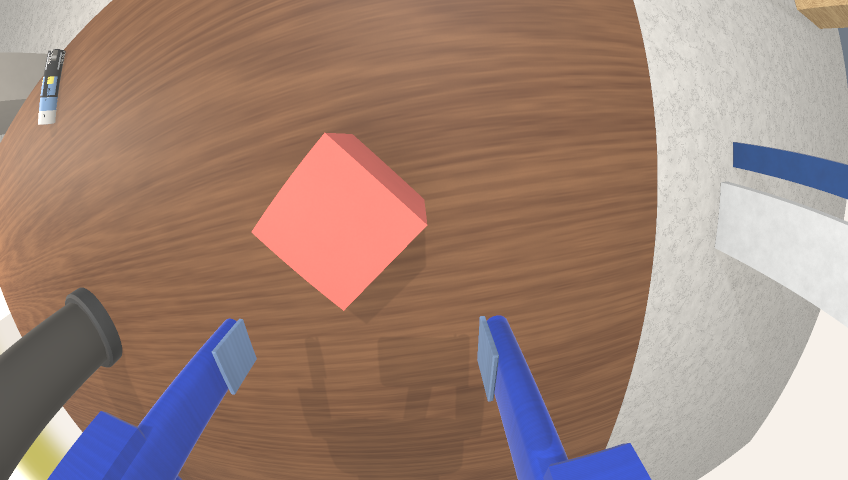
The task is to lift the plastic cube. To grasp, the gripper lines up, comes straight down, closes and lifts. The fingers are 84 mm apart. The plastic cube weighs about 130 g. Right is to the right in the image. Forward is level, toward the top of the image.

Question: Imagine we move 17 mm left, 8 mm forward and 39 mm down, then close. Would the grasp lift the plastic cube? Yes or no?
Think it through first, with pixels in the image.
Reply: Open fingertips: (252, 276) and (425, 272)
Their height above the table: 41 mm
Way in: clear.
The fingers overlap it by 11 mm from their tips.
They meet a corner or a slope.
That's too steep for friction to hold.
Answer: No

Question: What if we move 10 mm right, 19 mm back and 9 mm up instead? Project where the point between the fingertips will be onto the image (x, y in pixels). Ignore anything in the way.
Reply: (387, 402)

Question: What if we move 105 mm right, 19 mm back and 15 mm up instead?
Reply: (631, 386)

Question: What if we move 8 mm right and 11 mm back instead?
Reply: (380, 368)

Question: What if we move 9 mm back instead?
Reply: (358, 363)
